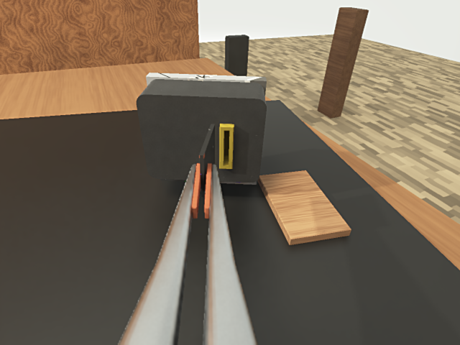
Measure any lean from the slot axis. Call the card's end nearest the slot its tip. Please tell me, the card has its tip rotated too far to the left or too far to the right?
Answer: Too far to the right.
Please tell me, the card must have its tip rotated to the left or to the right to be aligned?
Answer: To the left.
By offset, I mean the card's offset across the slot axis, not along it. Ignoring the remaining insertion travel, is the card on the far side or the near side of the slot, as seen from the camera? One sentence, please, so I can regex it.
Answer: It is on the near side.
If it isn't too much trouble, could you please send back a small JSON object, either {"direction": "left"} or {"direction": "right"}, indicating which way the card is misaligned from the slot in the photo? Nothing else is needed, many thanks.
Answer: {"direction": "left"}
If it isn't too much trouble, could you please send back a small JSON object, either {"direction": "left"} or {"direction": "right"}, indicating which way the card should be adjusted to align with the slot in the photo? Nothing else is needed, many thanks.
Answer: {"direction": "right"}
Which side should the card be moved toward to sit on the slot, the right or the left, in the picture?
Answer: right
